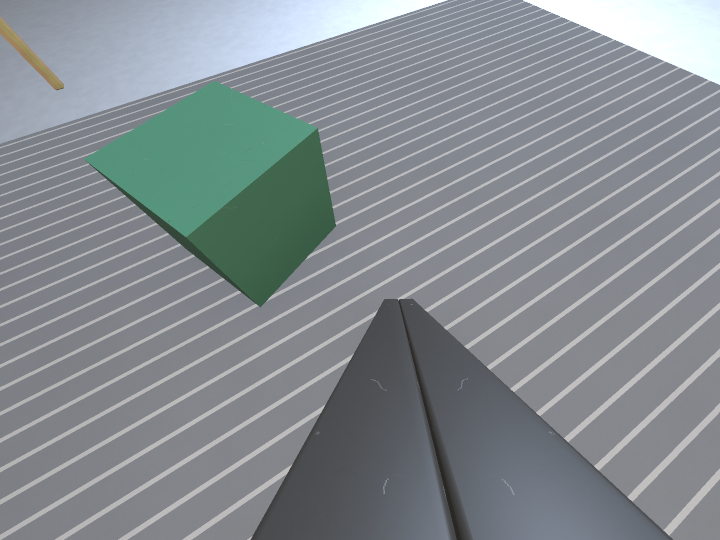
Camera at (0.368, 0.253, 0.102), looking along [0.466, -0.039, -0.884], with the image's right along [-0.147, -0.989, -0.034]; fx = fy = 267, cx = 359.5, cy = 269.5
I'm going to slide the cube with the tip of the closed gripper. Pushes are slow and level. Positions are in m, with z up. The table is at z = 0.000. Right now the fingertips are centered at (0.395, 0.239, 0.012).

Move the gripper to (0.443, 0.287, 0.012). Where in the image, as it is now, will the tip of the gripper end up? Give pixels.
(261, 226)

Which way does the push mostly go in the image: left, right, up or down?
left

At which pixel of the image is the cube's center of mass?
(238, 200)

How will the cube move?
It slides along with almost no turn.
